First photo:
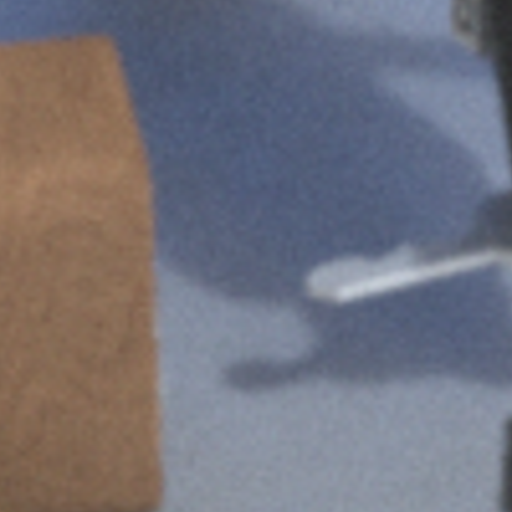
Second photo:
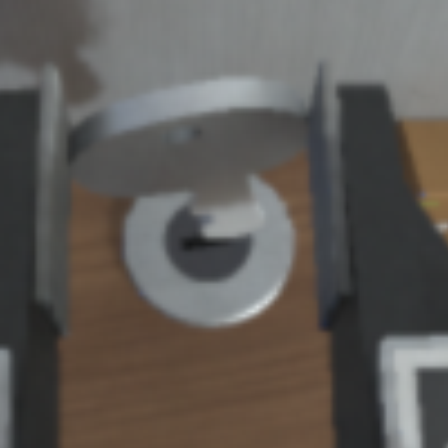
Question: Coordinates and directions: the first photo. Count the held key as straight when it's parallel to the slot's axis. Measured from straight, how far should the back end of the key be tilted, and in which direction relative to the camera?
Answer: 6°, toward the camera
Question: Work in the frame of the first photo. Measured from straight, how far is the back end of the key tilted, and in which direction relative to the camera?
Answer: 6°, away from the camera
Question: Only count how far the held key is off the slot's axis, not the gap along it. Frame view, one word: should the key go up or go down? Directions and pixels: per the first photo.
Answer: down
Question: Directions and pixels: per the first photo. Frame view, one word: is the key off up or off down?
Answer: up
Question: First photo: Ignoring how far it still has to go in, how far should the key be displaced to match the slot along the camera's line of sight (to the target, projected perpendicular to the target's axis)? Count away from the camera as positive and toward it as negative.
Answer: +5.5 mm
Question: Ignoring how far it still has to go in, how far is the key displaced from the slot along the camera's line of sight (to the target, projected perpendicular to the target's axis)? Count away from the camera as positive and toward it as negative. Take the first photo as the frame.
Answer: -5.5 mm
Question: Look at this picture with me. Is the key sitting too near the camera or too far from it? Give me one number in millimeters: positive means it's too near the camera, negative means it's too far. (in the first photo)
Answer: +5.5 mm
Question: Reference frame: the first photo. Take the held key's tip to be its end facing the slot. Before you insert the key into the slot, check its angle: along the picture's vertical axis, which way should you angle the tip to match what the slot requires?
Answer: Up
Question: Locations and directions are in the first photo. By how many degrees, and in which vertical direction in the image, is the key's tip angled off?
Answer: 8° down
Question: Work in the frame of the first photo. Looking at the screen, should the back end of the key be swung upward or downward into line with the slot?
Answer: downward
